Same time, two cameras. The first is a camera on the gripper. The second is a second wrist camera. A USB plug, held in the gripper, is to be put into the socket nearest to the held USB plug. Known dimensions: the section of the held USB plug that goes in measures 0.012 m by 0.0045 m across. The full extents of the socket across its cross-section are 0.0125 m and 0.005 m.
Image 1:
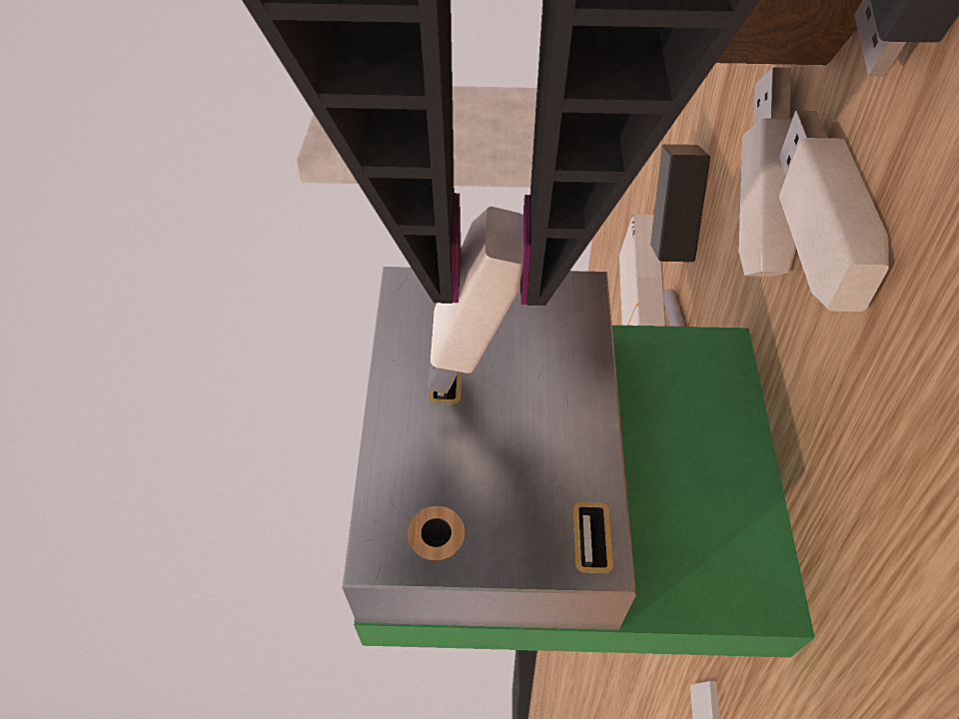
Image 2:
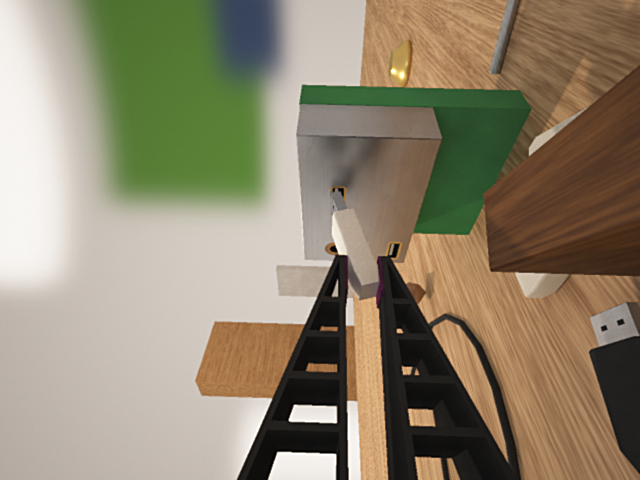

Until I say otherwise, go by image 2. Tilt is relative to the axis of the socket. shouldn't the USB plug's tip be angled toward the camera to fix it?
no
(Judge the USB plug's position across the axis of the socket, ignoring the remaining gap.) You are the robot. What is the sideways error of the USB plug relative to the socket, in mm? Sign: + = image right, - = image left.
-1.4 mm
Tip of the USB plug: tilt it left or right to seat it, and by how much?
Right by 16.6°
